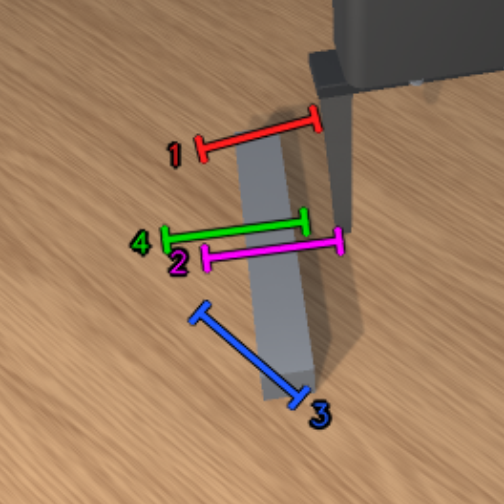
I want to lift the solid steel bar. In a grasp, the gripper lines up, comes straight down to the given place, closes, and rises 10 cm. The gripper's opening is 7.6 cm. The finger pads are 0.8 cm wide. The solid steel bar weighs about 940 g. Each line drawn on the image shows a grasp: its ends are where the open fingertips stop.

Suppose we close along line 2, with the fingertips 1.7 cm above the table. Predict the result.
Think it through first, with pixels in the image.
Open fingertips: [205, 258] and [339, 241]
Way in: clear.
The fingers overlap it by 0.9 cm from their tips.
Width at the pads: 2.7 cm
Once gripped, the pads press on it head-on.
Weight: about 940 g
Center of mass: [271, 252], 0.1 cm horizontally from the middle of where it's gripped
The pads can hold that.
Answer: It's held firmly, and lifts cleanly.
